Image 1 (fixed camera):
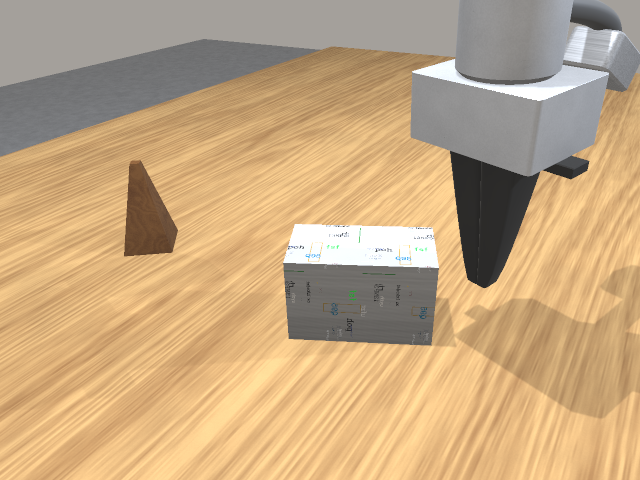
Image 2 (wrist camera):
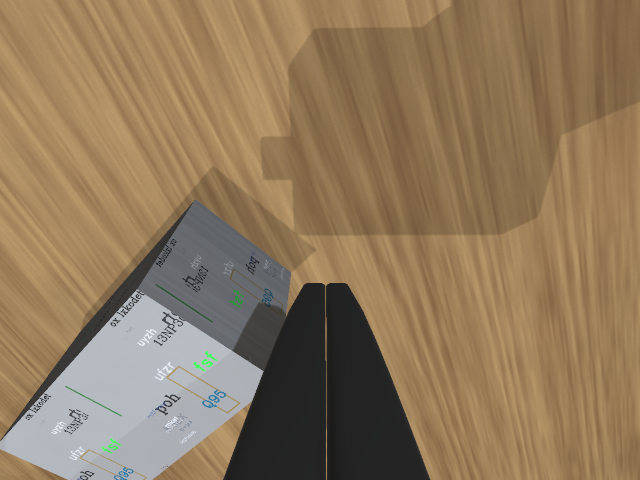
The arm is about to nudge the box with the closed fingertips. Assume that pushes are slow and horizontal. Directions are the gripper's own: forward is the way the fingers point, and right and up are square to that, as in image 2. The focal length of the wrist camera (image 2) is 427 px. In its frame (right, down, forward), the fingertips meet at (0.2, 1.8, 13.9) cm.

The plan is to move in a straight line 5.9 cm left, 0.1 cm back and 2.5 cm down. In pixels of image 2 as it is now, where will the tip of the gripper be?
(160, 353)

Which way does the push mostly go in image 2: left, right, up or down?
left

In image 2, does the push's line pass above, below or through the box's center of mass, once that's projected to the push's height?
Above it

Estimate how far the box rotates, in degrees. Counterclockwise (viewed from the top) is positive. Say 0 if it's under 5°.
9

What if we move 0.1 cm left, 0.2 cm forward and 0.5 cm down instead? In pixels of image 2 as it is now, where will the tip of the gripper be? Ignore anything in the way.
(324, 303)

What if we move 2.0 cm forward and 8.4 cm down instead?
(326, 409)

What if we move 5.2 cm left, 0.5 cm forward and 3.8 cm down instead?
(189, 366)
